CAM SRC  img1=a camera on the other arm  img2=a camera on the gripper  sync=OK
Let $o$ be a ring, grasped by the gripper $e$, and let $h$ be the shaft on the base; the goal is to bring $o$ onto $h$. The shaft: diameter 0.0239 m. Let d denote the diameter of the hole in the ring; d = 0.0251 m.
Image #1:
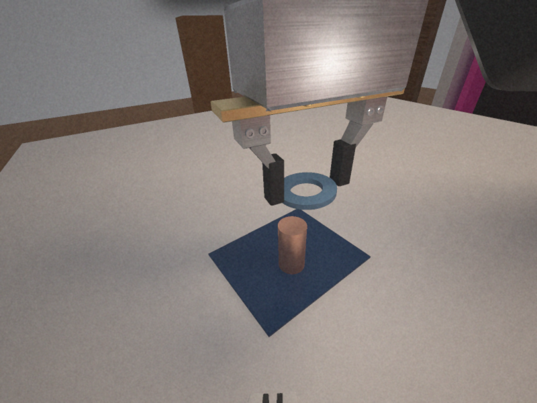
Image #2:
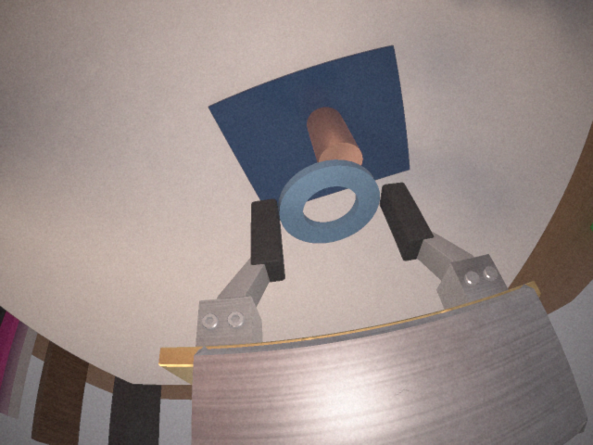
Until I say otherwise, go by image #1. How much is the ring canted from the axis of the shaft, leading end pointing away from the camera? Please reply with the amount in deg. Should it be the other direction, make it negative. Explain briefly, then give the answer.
Leading end at [306, 192]
10 mm back along its center line: [306, 180]
If it were straight, that would be at [306, 180]
The difference has a component of 0.2 px towards the camera
At about 0.67 px/mm, that's 0.2 / 0.67 = 0.3 mm
Its tail end leans asin(0.3 / 10) = 2° that way, so its leading end points away from the camera
Answer: +2
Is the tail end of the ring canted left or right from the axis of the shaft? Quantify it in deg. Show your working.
Leading end at [306, 192]
10 mm back along its center line: [306, 180]
If it were straight, that would be at [306, 180]
The difference has a component of 0.6 px left
At about 1.35 px/mm, that's 0.6 / 1.35 = 0.4 mm
Its tail end leans asin(0.4 / 10) = 2° that way, so its leading end points right
Answer: 2° left
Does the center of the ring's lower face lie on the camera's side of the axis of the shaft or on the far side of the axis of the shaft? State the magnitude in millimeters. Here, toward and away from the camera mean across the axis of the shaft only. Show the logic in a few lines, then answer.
Image #1: leading end at [306, 192], shaft at [292, 225]
Image #2: leading end at [328, 202], shaft at [340, 162]
Let g be the gap along the axis, d the offset away from image #1's camera, and s the offset to the right in image #1
s ≈ 9.7 mm
In image #1 it looks 25.9 mm out along the axis: 0.76 g + 0.65 d - 0.02 s = 25.9
In image #2 it looks -11.6 mm across the axis (right is positive): -0.75 d - 0.66 s = -11.6
Solving: g = 28.4 mm, d = 6.9 mm
Answer: 6.9 mm to the far side
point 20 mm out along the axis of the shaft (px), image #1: [292, 205]
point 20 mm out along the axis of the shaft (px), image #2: [350, 185]
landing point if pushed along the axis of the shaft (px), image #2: [318, 166]
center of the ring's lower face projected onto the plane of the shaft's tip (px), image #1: [304, 220]
